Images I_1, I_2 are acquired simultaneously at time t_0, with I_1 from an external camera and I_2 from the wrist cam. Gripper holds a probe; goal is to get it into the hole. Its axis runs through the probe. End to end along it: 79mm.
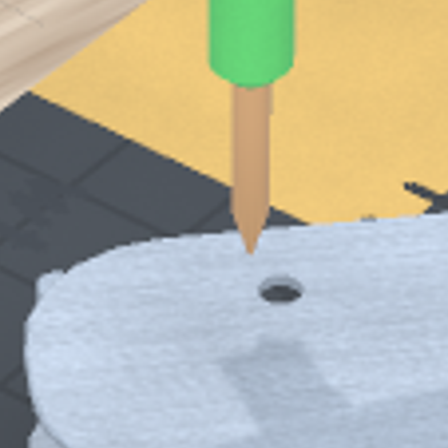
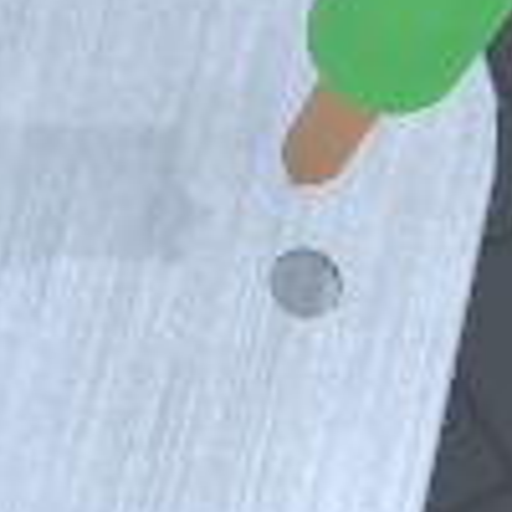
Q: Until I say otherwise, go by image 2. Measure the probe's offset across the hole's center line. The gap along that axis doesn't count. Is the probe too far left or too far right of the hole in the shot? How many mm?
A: Left, 2.4 mm

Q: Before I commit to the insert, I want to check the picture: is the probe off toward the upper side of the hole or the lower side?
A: It's off toward the upper side in the picture.
